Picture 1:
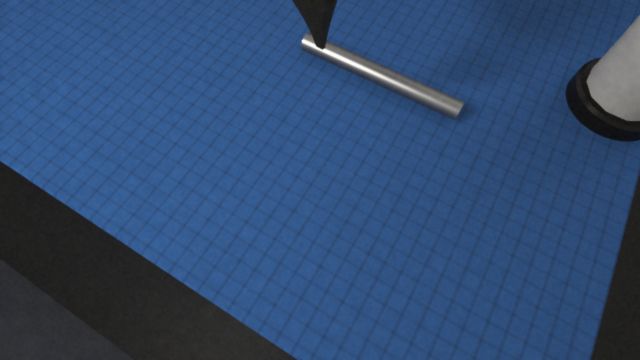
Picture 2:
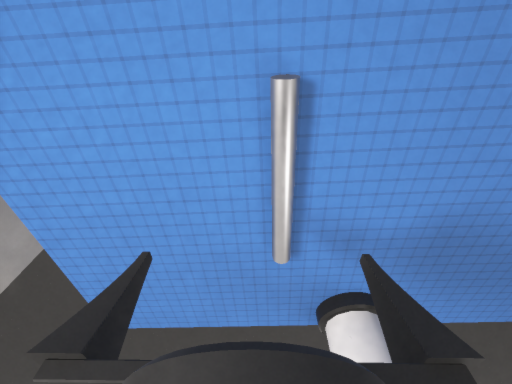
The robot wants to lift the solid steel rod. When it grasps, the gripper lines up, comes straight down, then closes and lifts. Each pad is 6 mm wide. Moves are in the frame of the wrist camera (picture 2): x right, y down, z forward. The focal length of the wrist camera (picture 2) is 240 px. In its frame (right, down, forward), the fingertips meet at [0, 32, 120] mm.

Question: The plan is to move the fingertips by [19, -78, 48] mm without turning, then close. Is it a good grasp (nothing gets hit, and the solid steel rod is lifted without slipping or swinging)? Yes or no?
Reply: No
